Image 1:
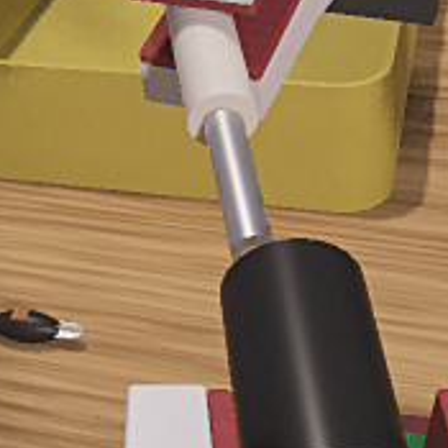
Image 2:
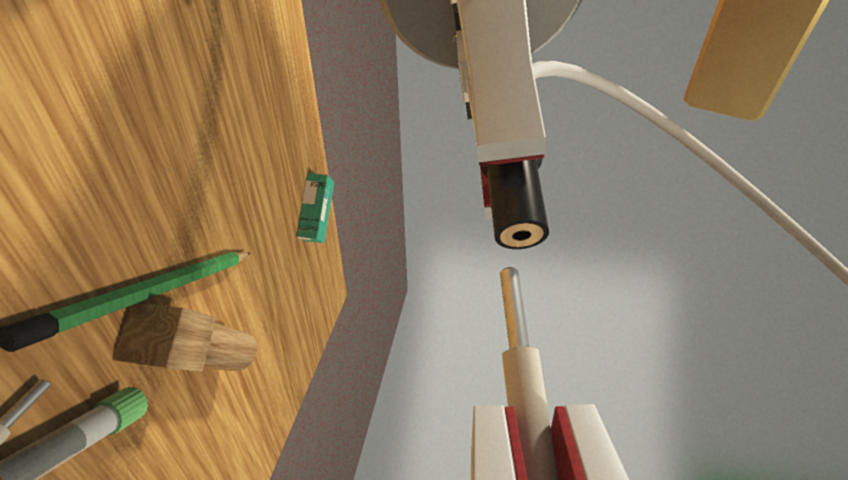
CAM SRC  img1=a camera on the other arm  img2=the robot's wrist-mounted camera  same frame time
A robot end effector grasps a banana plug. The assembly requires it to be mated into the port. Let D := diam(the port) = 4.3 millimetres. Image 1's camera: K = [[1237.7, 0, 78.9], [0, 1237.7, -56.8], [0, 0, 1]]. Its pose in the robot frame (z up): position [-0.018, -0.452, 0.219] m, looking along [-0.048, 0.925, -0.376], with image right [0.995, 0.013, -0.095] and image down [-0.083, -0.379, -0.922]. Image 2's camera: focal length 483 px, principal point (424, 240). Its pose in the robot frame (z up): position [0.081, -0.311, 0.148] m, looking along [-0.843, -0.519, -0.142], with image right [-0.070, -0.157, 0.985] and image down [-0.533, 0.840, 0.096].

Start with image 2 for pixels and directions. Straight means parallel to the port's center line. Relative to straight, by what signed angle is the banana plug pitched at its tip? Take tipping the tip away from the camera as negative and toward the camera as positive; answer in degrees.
+3°
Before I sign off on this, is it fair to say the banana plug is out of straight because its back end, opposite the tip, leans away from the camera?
Yes
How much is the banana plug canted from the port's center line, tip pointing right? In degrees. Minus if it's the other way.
-1
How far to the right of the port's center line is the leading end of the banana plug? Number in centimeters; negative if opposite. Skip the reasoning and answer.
-0.37
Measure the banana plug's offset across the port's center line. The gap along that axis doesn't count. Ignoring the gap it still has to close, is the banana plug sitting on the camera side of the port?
No
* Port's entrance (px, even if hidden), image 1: (292, 290)
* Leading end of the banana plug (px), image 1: (254, 256)
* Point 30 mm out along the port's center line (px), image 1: (248, 63)
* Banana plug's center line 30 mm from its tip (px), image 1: (206, 47)
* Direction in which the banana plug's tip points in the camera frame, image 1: [0.05, 0.54, -0.84]
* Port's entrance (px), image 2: (521, 235)
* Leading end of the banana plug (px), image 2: (508, 269)
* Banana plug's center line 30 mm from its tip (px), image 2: (528, 417)
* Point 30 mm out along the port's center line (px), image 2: (541, 372)
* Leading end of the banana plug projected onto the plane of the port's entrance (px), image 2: (505, 241)
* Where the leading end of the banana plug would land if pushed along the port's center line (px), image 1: (265, 320)
